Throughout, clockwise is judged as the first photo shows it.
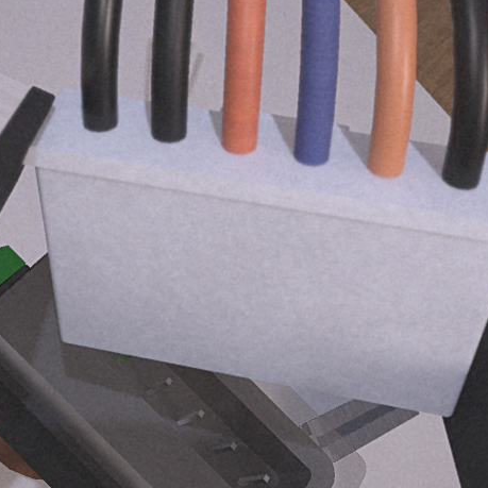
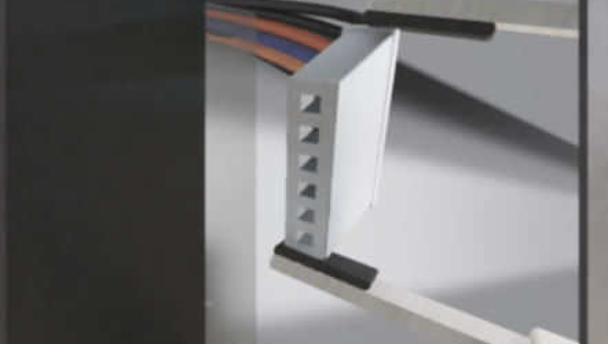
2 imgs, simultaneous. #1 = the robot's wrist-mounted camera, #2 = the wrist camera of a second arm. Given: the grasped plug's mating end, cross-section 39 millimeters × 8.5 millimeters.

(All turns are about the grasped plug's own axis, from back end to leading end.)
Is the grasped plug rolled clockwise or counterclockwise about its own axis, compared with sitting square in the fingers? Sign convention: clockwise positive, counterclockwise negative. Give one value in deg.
8
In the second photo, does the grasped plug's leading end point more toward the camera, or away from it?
Toward
